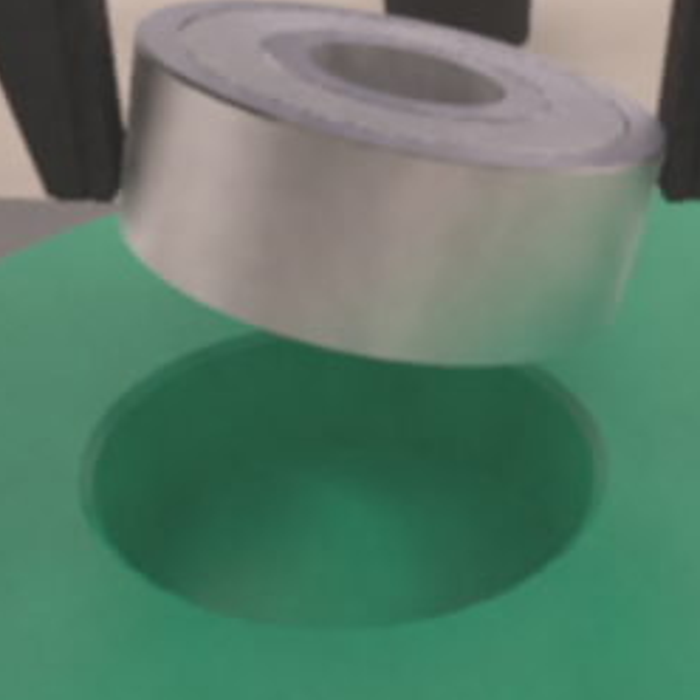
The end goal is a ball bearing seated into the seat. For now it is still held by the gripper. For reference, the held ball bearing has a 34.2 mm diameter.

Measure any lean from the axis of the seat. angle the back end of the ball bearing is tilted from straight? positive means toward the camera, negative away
-4.6°
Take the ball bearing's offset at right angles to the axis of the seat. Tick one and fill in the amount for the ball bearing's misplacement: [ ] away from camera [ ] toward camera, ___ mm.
Away from camera, 7.9 mm
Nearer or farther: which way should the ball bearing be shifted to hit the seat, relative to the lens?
Nearer
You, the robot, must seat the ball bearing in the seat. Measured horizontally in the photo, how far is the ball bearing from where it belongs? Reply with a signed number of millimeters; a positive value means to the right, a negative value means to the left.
+2.3 mm
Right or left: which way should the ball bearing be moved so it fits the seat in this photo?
left
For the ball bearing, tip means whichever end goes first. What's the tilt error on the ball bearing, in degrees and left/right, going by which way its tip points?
11.6° left
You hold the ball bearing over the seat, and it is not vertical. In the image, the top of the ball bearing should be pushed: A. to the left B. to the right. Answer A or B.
A
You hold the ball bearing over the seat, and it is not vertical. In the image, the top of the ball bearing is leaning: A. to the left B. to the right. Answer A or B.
B
